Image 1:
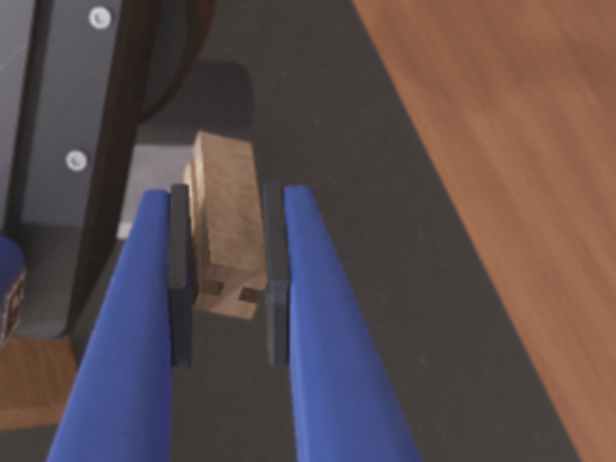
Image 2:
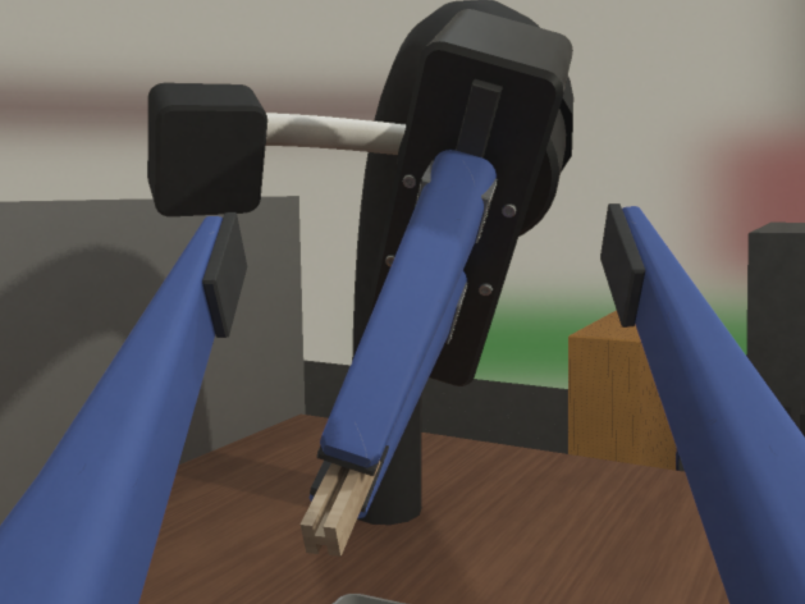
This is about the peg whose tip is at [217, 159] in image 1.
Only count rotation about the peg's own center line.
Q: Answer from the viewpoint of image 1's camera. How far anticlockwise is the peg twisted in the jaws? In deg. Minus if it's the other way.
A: -19
